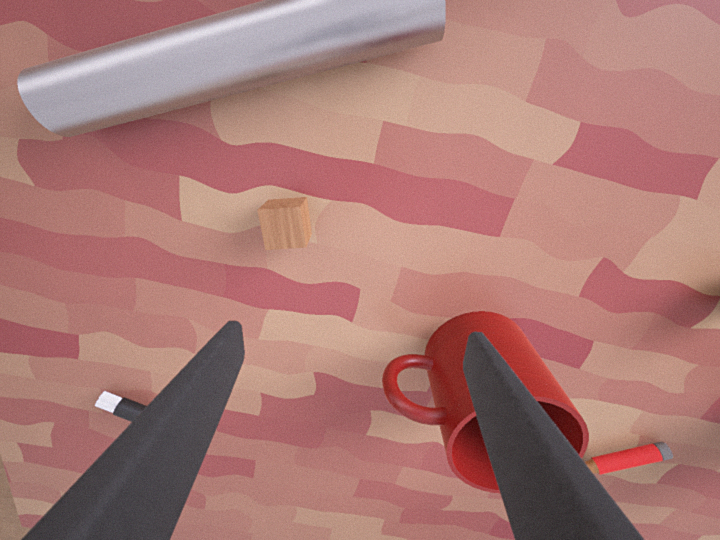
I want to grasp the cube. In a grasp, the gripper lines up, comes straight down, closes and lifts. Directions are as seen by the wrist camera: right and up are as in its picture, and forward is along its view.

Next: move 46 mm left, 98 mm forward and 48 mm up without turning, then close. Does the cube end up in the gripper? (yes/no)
yes
